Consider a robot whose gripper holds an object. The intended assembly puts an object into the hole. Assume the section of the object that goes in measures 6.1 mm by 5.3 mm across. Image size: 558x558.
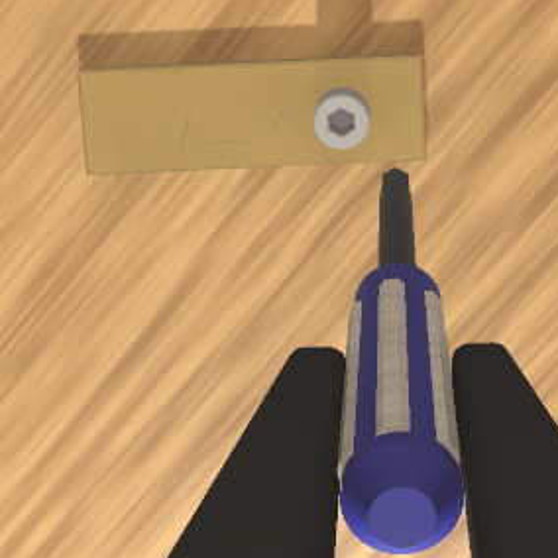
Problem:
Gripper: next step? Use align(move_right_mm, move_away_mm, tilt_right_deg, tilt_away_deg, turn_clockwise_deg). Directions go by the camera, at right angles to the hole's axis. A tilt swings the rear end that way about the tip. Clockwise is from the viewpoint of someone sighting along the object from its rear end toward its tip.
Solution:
align(-12.4, -4.7, 0, -1, -1)
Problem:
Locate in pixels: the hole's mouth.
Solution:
(341, 122)
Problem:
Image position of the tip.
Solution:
(395, 181)
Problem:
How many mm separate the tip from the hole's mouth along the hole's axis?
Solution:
Unclear from nearly end-on: about 9 to 33 mm. A look from the side would help.
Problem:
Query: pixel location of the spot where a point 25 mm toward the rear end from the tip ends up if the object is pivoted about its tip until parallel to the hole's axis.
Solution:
(396, 224)
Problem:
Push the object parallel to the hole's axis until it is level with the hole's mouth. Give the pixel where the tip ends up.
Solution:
(394, 147)
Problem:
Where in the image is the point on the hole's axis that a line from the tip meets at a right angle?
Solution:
(335, 153)
